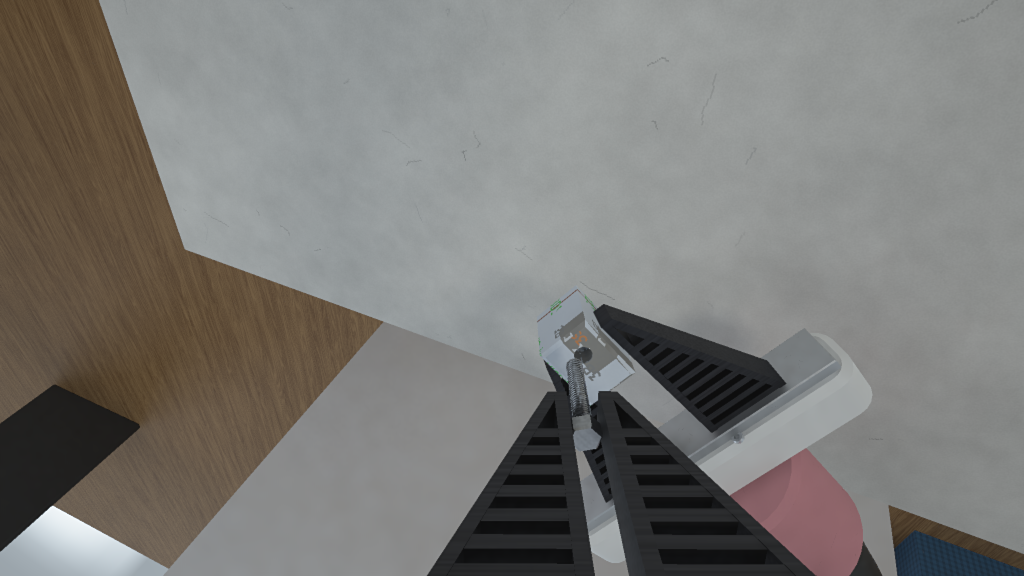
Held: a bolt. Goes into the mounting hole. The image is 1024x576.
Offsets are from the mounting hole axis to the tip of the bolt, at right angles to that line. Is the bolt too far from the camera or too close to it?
Too close to the camera, by 8.4 mm.
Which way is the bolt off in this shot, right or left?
It's off to the left.
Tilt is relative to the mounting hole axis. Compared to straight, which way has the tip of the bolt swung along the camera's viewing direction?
Toward the camera
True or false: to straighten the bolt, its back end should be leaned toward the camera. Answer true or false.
true
